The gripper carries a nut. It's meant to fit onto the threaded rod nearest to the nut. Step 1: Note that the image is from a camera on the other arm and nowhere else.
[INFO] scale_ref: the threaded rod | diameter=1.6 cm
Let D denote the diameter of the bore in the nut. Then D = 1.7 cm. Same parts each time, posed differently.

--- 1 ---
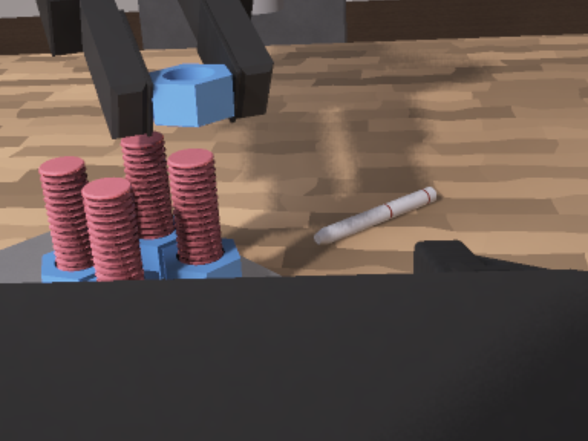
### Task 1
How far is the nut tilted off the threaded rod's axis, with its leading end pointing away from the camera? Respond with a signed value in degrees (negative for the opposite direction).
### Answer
-1

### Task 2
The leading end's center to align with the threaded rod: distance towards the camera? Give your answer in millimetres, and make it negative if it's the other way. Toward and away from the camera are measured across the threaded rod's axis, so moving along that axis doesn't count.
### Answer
5

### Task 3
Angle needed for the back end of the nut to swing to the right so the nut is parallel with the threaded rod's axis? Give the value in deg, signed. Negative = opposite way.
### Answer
-1

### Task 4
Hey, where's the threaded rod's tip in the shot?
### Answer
[190, 156]

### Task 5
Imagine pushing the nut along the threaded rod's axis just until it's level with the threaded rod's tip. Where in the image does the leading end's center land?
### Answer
[195, 149]

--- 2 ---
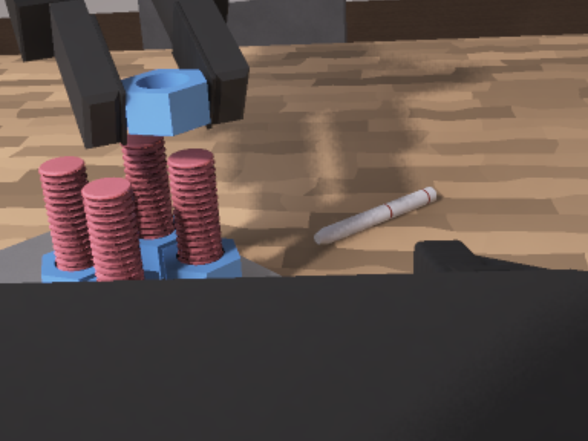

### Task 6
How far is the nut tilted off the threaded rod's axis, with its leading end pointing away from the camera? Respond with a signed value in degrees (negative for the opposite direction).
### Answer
0

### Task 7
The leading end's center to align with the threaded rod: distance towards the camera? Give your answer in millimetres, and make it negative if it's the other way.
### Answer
-2

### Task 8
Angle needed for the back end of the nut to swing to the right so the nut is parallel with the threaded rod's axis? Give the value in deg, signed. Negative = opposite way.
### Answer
0

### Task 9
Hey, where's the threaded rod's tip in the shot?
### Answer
[190, 156]

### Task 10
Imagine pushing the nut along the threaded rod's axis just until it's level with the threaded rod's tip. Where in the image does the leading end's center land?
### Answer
[171, 160]

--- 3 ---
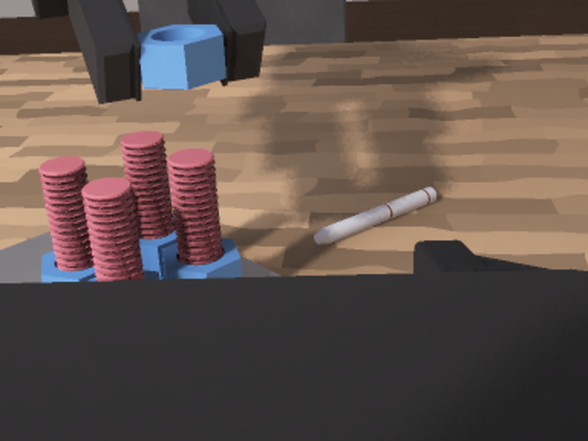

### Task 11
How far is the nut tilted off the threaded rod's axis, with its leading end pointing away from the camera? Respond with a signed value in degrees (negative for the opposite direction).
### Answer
0

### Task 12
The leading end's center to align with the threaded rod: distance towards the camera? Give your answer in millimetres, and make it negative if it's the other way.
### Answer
0

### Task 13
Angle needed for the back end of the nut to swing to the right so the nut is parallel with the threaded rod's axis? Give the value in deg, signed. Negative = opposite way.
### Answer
0

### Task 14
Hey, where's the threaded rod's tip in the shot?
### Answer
[190, 156]

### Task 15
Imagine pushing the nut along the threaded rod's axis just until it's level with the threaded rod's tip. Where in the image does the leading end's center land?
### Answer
[190, 156]

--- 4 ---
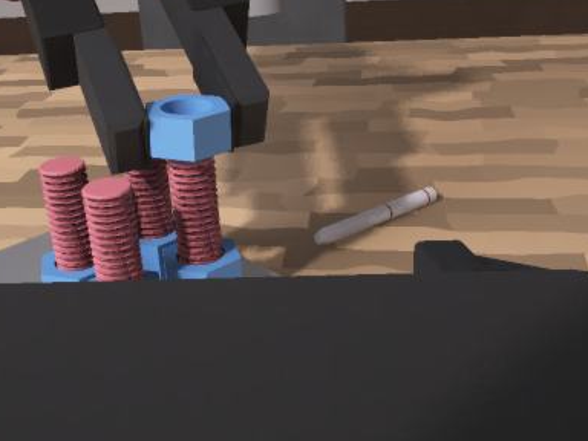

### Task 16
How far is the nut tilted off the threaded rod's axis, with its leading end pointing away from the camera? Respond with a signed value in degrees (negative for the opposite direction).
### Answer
0

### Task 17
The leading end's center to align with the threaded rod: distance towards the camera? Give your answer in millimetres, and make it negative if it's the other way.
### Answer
0

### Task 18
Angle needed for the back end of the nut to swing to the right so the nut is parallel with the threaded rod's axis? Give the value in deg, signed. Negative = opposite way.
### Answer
-2

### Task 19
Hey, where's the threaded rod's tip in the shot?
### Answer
[190, 156]

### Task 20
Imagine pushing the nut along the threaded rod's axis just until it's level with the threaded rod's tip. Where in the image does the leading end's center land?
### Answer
[190, 156]

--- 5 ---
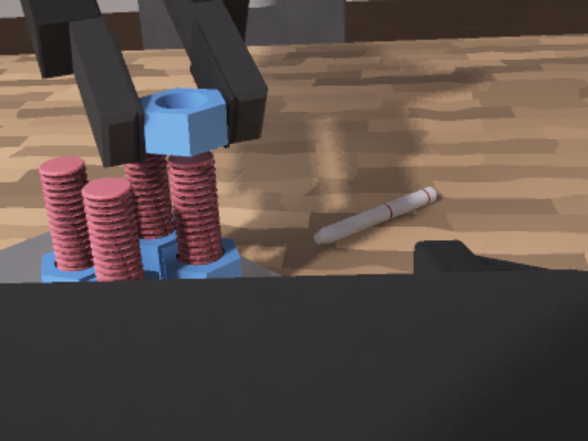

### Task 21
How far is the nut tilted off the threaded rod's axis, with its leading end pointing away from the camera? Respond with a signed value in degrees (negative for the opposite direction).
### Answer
0

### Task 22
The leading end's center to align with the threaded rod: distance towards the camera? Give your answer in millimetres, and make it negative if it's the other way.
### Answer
-4

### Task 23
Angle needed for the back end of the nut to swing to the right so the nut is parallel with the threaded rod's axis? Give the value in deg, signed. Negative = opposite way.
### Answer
-2

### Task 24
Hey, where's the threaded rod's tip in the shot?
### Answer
[190, 156]

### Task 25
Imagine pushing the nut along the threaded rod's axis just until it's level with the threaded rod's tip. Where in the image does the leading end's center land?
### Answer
[186, 160]
